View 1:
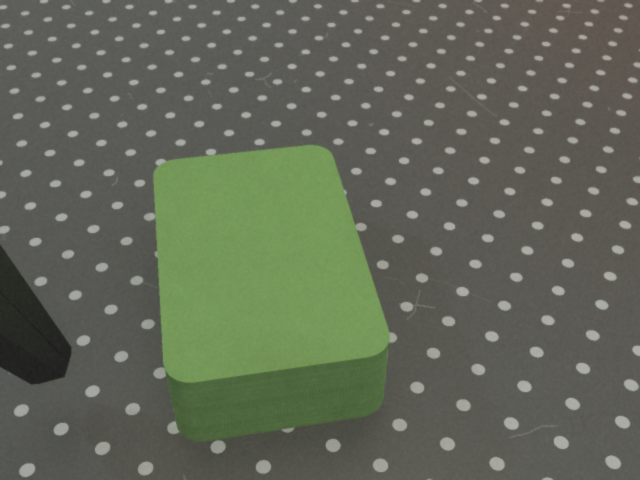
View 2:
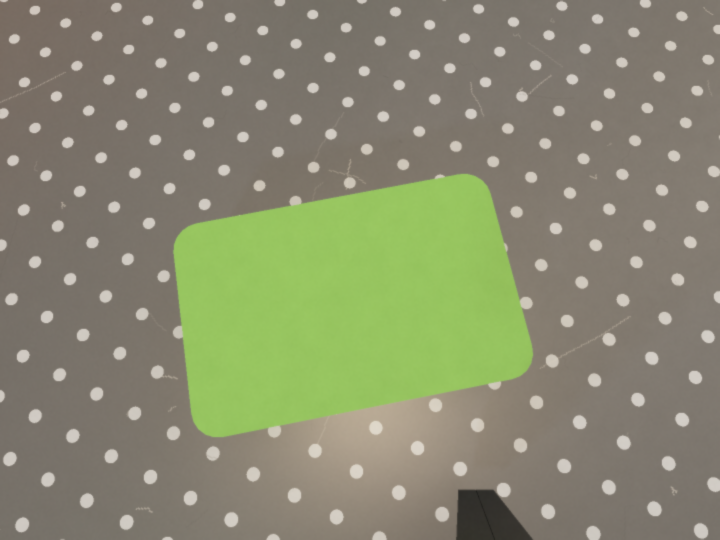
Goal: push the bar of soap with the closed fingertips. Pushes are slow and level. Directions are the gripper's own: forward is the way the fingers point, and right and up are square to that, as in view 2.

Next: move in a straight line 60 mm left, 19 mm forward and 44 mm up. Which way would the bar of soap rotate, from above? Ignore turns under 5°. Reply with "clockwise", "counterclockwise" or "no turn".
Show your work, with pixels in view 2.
The push goes from (474, 503) to (238, 311).
In view 2, it goes mostly left.
The center of mass is at (349, 306).
The push's line passes below the center of mass.
Pushing left, below the center of mass, turns it clockwise.
Answer: clockwise
